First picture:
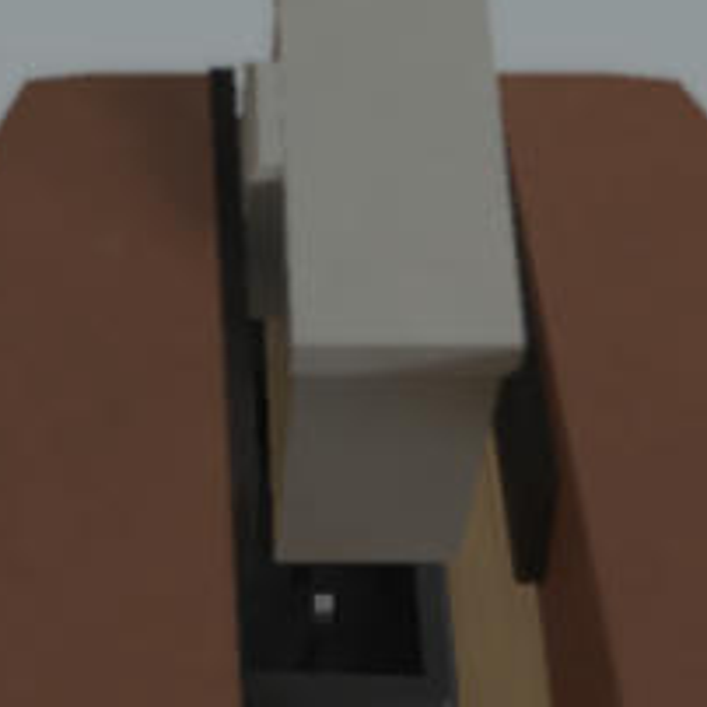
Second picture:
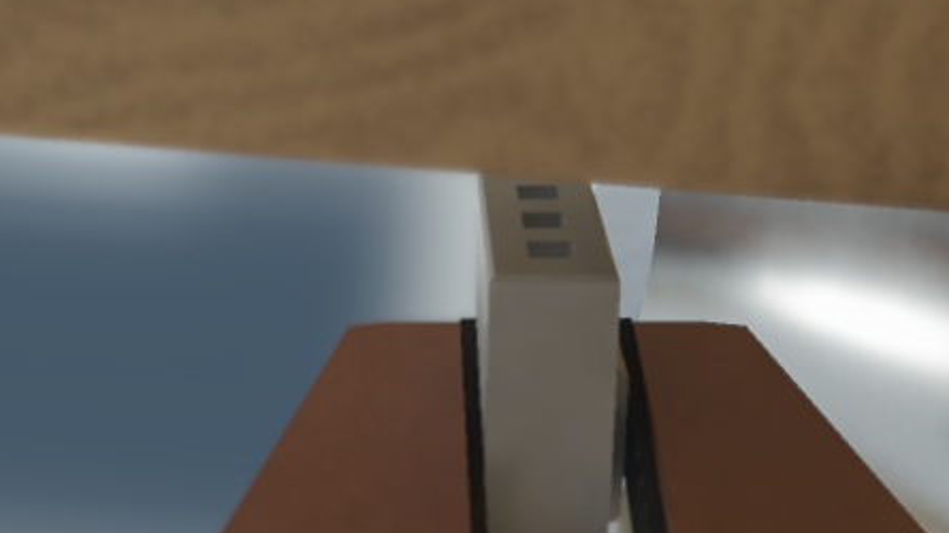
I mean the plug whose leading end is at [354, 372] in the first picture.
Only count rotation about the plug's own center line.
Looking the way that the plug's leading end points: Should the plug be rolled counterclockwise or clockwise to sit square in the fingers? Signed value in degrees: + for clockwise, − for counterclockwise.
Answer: 0

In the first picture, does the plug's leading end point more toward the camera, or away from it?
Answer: Away

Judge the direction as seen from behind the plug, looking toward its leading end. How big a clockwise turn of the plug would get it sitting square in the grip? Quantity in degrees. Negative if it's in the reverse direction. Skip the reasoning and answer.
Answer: 0
